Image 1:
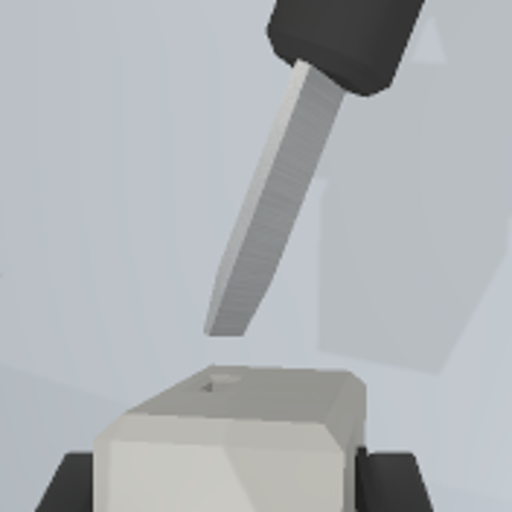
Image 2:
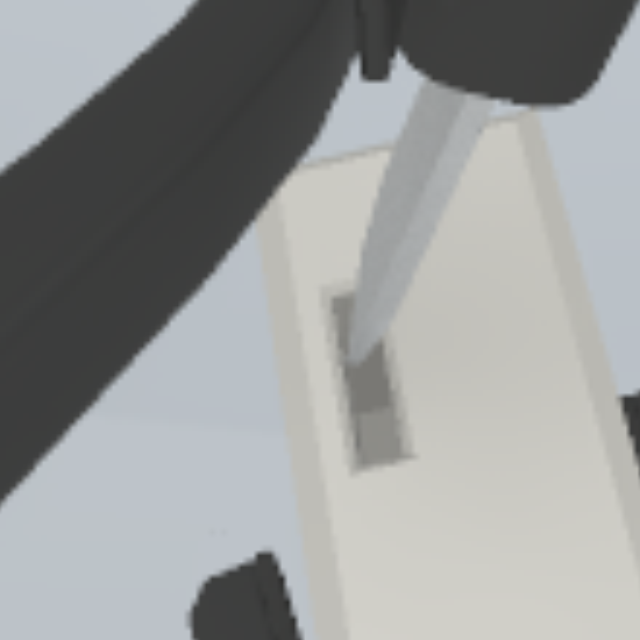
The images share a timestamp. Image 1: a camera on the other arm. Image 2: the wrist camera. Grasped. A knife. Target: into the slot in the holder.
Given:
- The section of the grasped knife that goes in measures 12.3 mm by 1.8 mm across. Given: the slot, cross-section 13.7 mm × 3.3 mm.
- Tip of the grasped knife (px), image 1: [223, 335]
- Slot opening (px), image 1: [214, 382]
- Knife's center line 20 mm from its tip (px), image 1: [281, 183]
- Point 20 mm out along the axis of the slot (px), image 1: [218, 219]
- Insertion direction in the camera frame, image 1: [-0.03, 0.99, 0.13]
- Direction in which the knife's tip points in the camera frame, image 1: [-0.37, 0.91, 0.18]
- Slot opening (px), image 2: [364, 369]
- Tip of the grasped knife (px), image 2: [360, 306]
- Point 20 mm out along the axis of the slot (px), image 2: [335, 226]
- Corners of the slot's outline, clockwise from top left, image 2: [329, 293], [370, 282], [403, 451], [358, 463]
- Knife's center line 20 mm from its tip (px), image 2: [433, 143]
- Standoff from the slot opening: 5.8 mm
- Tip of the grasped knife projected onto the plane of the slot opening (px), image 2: [367, 344]
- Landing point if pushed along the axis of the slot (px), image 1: [222, 380]
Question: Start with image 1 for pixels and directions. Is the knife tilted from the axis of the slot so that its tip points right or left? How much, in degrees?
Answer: 19.7° left
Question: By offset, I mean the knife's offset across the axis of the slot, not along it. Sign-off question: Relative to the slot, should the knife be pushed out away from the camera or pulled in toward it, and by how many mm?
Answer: In toward the camera, 1.7 mm
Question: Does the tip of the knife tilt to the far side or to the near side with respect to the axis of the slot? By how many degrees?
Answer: 5.0° to the far side
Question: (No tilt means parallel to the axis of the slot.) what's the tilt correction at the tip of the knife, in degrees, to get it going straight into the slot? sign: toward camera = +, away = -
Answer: +5.0°
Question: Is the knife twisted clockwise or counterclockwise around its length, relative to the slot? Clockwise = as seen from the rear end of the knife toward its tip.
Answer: Clockwise
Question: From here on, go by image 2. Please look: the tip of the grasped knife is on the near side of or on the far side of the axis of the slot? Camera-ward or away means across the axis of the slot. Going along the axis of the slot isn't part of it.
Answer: Far side
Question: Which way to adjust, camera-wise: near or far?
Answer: Near.
